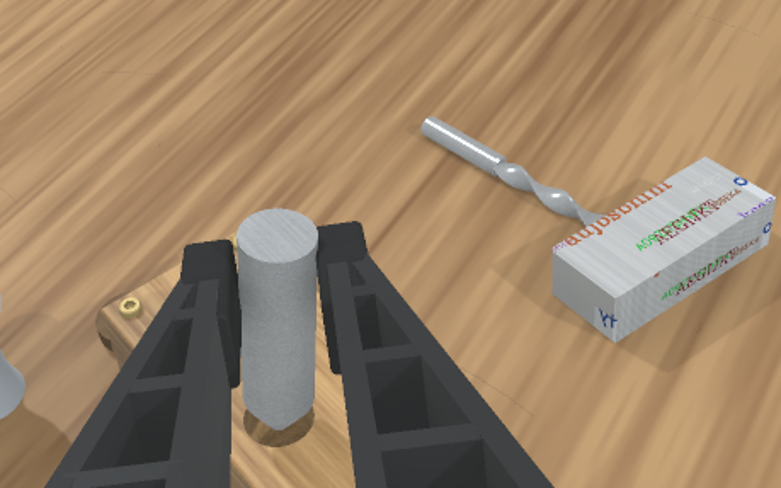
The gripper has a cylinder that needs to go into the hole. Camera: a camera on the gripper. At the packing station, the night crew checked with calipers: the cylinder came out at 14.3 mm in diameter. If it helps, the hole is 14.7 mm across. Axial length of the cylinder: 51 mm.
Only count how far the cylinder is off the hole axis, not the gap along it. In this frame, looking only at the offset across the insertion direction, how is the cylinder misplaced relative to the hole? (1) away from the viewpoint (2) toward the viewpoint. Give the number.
2
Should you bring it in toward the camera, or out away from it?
Out away from it
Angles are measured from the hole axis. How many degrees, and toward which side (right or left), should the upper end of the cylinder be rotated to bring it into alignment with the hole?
7° to the left
